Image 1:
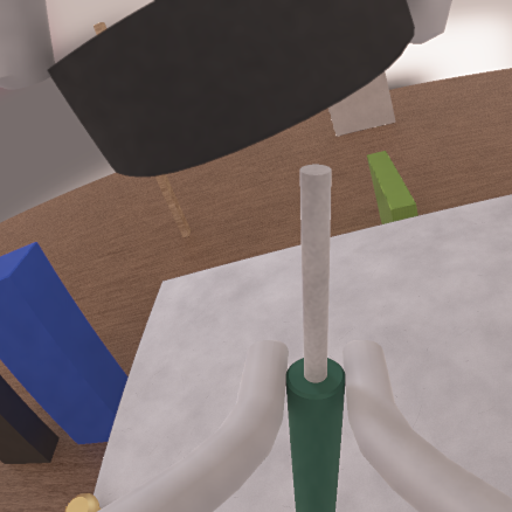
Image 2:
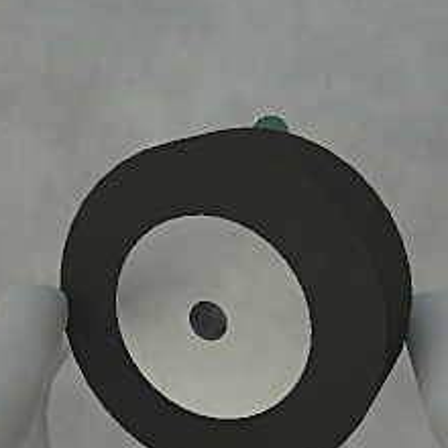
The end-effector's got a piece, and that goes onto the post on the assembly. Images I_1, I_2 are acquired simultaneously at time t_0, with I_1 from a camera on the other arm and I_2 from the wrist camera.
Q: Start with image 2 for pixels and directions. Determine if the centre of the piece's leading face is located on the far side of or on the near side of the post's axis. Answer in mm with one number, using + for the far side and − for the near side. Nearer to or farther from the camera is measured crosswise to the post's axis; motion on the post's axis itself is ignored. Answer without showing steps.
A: -1.7
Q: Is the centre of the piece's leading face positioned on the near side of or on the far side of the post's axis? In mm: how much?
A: 1.7 mm to the near side
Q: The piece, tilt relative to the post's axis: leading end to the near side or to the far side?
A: Far side
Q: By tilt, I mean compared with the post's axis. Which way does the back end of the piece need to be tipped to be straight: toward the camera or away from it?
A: The back end needs to be tipped away from the camera.
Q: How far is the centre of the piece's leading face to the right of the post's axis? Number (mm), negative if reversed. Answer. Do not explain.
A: -7.5
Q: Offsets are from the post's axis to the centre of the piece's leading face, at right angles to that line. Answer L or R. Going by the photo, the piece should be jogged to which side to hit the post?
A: R
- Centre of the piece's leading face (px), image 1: [255, 81]
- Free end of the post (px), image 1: [315, 169]
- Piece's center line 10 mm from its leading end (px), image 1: [218, 5]
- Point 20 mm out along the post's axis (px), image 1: [315, 15]
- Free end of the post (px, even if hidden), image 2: [311, 256]
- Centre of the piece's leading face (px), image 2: [257, 284]
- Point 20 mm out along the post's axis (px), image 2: [328, 307]
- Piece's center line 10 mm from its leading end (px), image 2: [222, 310]
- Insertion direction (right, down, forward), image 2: [-0.02, -0.21, 0.98]
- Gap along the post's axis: 12.4 mm
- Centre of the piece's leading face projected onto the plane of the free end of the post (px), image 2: [255, 255]
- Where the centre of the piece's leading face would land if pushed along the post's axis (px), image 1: [260, 179]
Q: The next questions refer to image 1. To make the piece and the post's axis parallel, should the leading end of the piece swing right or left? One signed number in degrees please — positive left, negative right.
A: 22
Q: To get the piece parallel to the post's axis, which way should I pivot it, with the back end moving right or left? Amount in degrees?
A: 22° right
